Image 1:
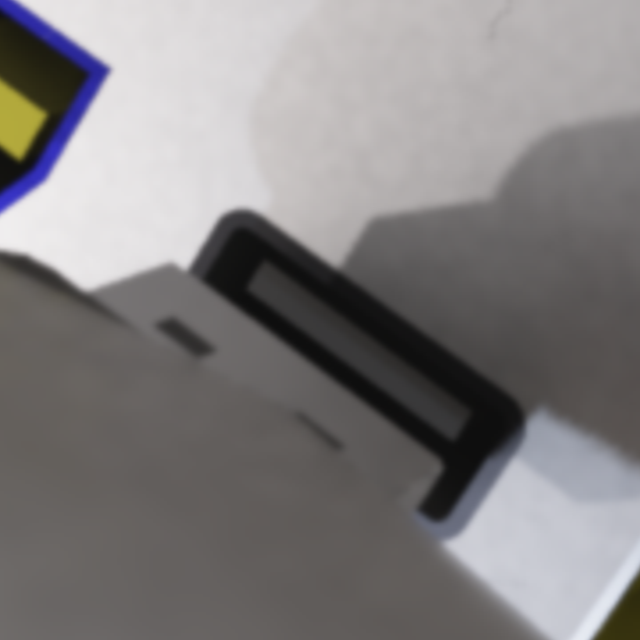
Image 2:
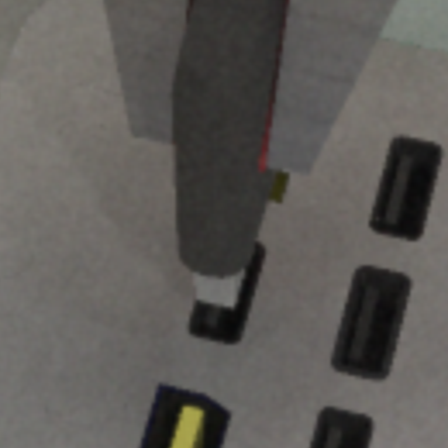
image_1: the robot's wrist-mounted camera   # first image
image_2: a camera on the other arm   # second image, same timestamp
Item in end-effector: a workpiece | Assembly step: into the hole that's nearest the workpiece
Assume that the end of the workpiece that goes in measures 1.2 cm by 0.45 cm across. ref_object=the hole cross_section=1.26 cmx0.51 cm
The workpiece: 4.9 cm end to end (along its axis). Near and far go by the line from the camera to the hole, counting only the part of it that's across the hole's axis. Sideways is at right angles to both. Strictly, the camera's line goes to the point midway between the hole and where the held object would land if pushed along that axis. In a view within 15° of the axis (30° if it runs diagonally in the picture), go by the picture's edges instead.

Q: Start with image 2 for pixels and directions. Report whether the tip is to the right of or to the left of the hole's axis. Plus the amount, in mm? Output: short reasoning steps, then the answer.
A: Tip at (227, 259), hole at (227, 289)
Gap along the axis ≈ 7.2 mm
Pushed straight in, it lands at (227, 288)
Its miss has a component of 0.3 px to the right
Scale that way ≈ 8.55 px/mm
Offset = 0.3 / 8.55 = 0.0 mm
Final answer: 0.0 mm

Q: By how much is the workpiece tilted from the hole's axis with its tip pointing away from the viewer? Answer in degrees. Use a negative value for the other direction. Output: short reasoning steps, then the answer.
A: If it were straight, the workpiece would be seen about 29° from end-on
It's seen about 28° from end-on
Its rear end leans 29 - 28 = 1° toward the viewer, so its tip points away from the viewer
Final answer: 1

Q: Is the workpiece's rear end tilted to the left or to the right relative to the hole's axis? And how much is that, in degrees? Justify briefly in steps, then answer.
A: Tip at (227, 259)
30 mm back along its center line: (229, 116)
If it were straight, that would be at (229, 116)
The difference has a component of 0.1 px to the right
At about 9.96 px/mm, that's 0.1 / 9.96 = 0.0 mm
Its rear end leans asin(0.0 / 30) = 0° that way
Final answer: 0 degrees
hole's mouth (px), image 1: (338, 371)
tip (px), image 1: (273, 408)
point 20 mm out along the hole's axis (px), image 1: (130, 482)
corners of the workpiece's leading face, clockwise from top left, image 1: (171, 256), (447, 462), (380, 565), (110, 356)
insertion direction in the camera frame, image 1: [0.46, -0.01, 0.89]
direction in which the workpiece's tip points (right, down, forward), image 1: [0.46, -0.01, 0.89]
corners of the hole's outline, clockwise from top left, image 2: (219, 238), (261, 248), (234, 340), (192, 330)
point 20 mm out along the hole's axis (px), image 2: (227, 202)
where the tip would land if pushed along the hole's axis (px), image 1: (339, 373)
